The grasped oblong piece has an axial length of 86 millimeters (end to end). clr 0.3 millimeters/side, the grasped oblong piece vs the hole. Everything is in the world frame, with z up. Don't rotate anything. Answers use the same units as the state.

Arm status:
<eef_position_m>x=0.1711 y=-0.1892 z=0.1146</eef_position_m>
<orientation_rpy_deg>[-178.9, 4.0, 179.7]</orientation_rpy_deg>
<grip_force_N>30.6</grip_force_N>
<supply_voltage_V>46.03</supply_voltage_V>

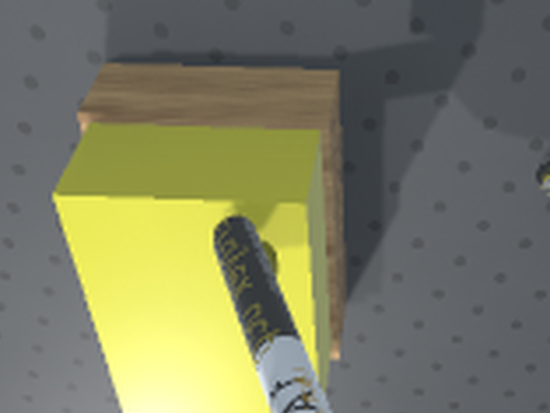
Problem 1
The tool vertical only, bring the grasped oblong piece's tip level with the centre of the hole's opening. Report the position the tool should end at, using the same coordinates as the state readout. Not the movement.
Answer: x=0.1711 y=-0.1892 z=0.1112
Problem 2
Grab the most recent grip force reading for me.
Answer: 30.6 N
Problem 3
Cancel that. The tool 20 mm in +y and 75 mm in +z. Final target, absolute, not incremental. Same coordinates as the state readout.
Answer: x=0.1711 y=-0.1692 z=0.1896
